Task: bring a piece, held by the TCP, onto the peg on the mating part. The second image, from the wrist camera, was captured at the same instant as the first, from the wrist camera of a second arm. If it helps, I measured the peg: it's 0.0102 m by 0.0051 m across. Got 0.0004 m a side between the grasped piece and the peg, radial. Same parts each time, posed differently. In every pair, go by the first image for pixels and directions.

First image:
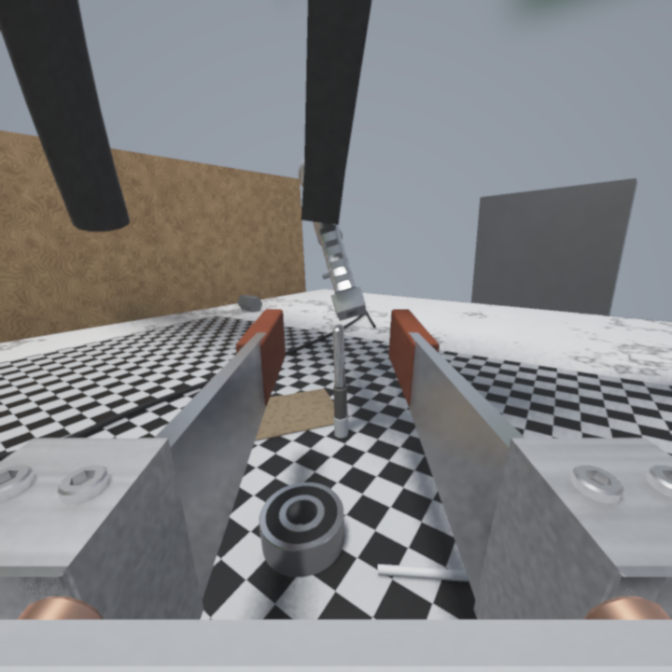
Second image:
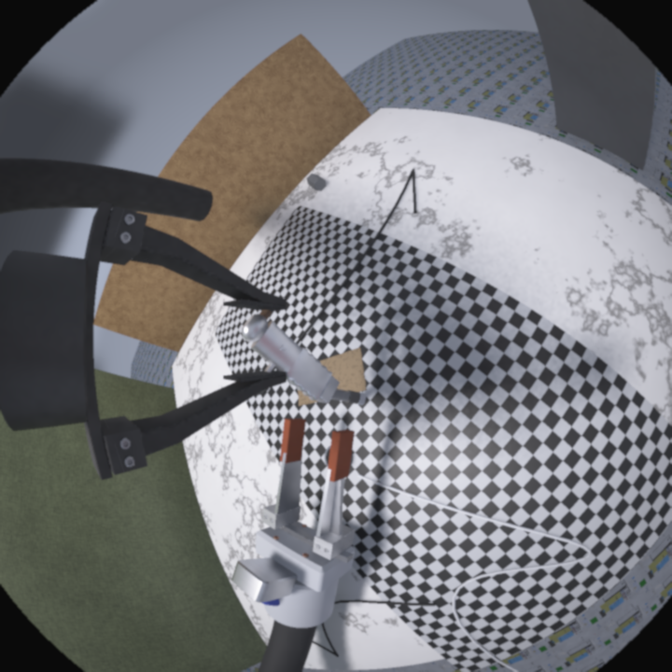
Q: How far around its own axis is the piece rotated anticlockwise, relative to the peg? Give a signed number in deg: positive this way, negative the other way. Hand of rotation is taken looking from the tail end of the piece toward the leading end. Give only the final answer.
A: 3

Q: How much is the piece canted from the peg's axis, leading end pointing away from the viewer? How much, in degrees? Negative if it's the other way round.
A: -25

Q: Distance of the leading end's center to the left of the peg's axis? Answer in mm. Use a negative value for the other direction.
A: -6.9

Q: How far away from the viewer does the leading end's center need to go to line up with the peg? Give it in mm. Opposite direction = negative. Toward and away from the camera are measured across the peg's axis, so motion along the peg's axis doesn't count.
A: -0.3

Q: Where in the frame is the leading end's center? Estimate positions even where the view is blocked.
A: [352, 313]

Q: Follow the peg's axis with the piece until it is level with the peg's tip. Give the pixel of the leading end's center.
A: [352, 325]

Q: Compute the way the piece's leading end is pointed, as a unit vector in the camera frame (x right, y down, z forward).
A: [0.26, 0.95, -0.16]

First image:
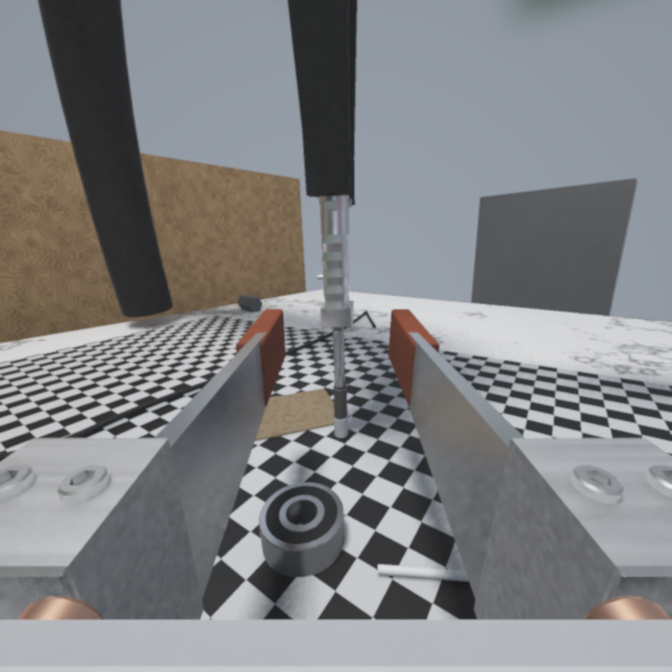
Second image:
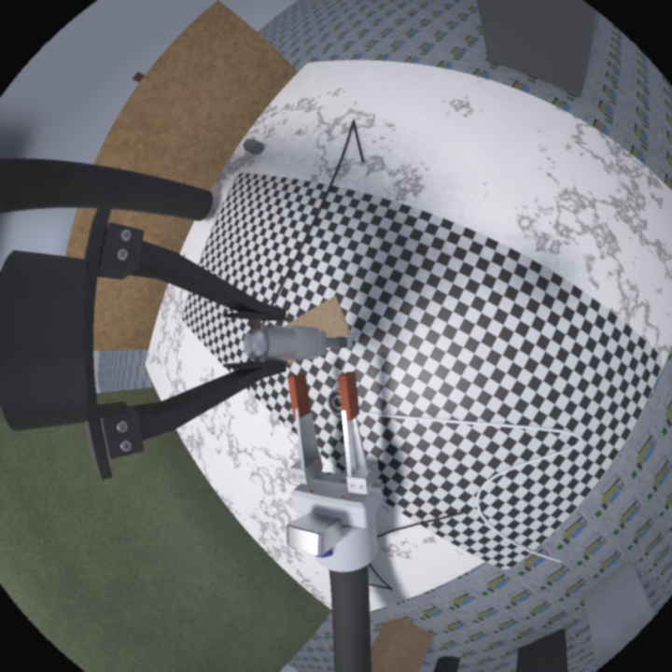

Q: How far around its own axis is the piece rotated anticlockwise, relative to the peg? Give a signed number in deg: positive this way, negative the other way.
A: 0

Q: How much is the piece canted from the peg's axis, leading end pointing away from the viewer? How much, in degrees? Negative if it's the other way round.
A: 0

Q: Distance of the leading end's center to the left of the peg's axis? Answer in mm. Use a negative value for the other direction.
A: 0.0

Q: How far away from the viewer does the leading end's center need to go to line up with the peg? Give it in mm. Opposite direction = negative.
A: 0.0

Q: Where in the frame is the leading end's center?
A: [338, 322]

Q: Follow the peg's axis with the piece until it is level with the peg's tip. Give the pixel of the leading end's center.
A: [338, 326]

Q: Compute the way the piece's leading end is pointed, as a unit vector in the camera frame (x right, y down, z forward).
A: [0.03, 0.96, 0.27]
